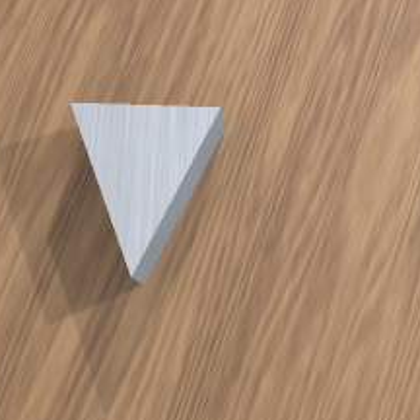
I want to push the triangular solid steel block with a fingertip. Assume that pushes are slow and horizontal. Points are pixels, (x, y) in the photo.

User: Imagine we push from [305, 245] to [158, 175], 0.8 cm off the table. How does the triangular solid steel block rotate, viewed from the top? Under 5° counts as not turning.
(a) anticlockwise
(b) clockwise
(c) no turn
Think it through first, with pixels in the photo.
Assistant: In the photo, it goes mostly left.
The center of mass is at [146, 169].
The push's line passes through the center of mass.
Pushing left, through the center of mass, slides it with almost no turn.
Answer: c
